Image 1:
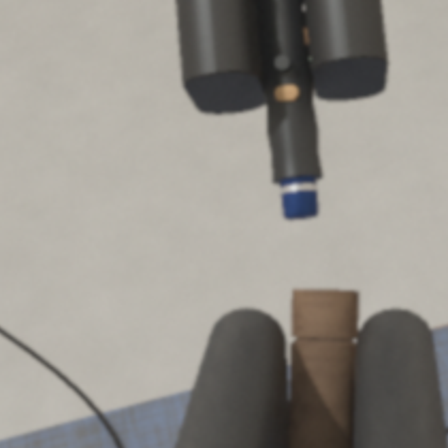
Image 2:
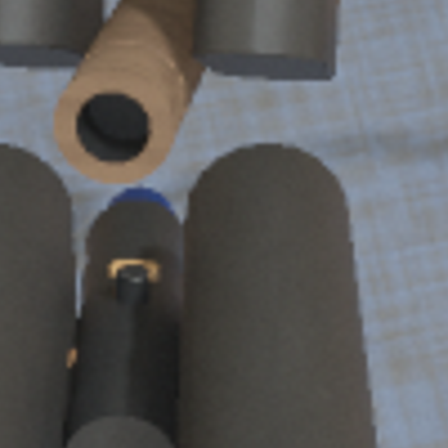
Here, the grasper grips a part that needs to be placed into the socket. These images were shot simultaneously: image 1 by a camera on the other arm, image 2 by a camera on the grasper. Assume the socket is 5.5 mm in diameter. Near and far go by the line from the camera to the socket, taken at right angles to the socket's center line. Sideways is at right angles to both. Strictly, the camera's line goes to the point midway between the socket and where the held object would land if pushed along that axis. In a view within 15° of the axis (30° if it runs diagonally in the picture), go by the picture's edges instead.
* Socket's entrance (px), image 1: (325, 290)
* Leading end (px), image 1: (301, 217)
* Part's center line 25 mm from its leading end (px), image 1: (283, 36)
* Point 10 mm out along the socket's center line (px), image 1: (328, 213)
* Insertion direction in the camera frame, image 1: [-0.03, 0.99, 0.10]
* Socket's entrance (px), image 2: (113, 127)
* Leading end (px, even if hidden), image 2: (140, 216)
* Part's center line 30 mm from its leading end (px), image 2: (123, 423)
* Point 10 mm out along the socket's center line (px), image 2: (87, 177)
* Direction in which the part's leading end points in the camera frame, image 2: [0.00, -0.48, 0.88]
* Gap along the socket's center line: 10 mm
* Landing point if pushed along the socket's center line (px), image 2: (162, 166)
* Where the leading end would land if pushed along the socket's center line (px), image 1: (299, 291)
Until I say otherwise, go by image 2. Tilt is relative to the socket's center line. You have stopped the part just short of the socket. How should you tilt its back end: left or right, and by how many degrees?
Left, 7.4°
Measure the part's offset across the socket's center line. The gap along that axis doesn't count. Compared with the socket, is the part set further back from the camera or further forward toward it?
Further back
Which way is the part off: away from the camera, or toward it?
away
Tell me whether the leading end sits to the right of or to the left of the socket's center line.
Right
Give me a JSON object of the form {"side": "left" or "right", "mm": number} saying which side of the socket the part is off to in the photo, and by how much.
{"side": "right", "mm": 4}
